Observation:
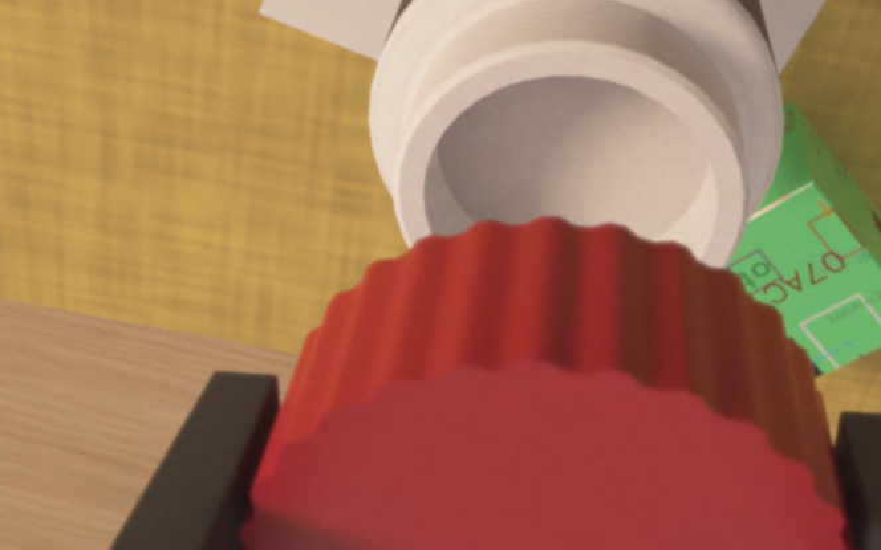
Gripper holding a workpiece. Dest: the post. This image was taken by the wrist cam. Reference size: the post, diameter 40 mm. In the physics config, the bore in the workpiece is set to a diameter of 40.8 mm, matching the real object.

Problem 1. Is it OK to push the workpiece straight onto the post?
Yes. It's lined up and straight, so push it straight on.
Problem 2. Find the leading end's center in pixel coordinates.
[553, 432]
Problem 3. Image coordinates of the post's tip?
[568, 204]
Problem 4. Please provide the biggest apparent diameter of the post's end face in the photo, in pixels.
344 px
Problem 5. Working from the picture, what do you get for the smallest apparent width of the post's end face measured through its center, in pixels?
283 px
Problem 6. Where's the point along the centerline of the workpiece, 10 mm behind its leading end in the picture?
[547, 525]
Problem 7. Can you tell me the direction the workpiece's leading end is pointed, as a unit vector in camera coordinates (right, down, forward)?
[0.09, -0.52, 0.85]
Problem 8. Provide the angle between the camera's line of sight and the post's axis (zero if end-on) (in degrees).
34°
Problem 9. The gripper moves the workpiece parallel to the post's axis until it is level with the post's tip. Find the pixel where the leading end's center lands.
[568, 207]
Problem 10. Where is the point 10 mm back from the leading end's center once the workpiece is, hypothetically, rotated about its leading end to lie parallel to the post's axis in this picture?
[547, 525]
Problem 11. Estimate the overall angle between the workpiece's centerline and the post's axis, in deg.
0°
